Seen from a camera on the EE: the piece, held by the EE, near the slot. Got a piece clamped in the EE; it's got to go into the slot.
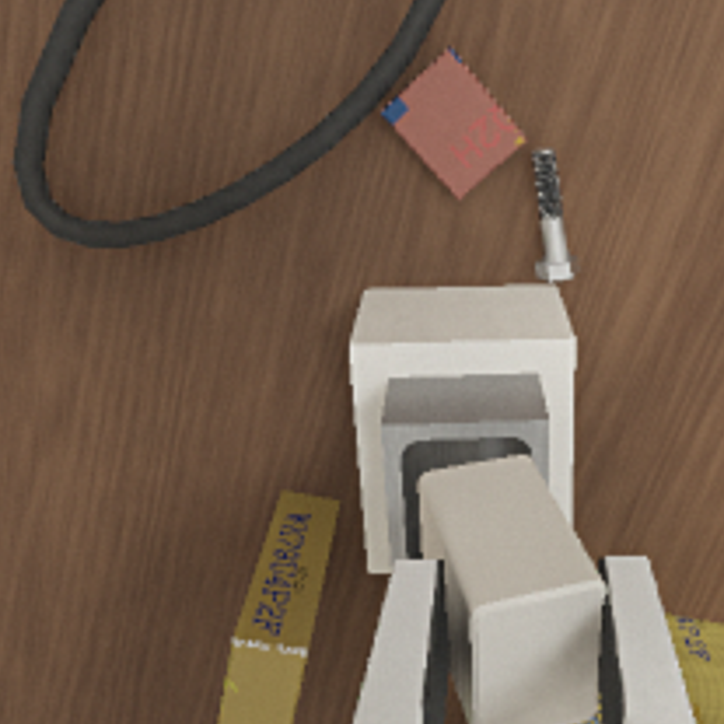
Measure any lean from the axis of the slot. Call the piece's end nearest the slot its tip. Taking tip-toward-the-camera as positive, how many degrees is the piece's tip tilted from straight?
7 degrees
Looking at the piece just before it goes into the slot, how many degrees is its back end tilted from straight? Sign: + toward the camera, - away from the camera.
-7°
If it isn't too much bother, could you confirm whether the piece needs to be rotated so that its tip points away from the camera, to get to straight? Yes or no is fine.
Yes
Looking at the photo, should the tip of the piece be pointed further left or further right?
It should be pointed further right.
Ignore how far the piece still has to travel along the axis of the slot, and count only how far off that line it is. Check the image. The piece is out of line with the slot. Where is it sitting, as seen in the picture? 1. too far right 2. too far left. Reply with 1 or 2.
1
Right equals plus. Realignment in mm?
-1 mm
